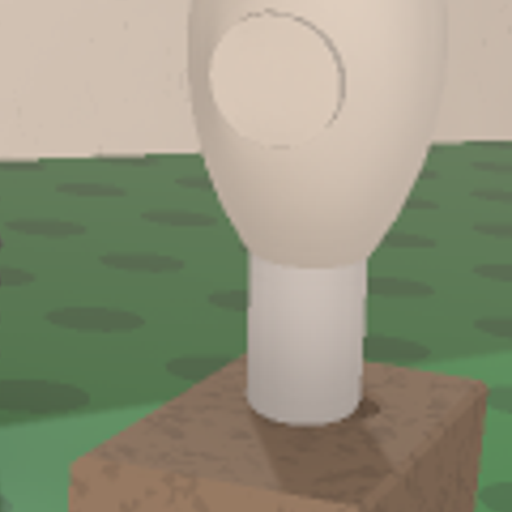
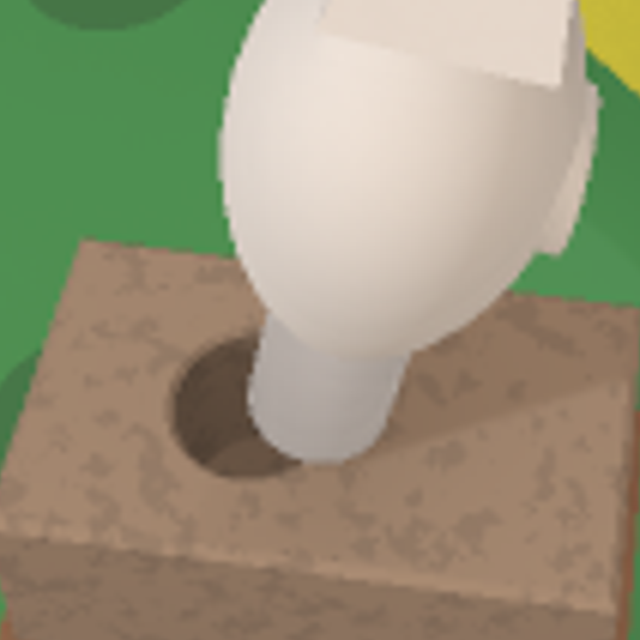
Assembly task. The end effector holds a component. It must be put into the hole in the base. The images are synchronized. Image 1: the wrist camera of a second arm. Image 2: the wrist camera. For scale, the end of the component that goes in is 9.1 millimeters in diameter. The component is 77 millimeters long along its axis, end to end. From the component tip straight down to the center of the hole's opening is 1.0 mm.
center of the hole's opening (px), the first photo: (318, 398)
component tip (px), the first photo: (303, 400)
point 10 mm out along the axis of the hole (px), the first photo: (328, 279)
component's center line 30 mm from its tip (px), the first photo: (318, 30)
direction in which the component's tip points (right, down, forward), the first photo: [-0.04, 0.90, 0.44]
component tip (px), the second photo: (318, 401)
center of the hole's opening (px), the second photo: (254, 400)
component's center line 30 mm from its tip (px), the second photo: (406, 115)
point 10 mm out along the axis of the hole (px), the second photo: (244, 314)
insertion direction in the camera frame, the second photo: [-0.04, 0.72, 0.70]
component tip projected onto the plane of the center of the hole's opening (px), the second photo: (318, 409)
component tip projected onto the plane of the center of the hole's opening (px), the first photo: (302, 411)

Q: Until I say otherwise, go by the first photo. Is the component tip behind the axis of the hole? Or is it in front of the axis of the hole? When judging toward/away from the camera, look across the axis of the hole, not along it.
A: in front

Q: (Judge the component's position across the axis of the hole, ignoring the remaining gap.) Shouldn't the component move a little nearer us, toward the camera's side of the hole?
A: No

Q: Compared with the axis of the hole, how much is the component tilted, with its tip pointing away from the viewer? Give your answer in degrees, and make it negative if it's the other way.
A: 11
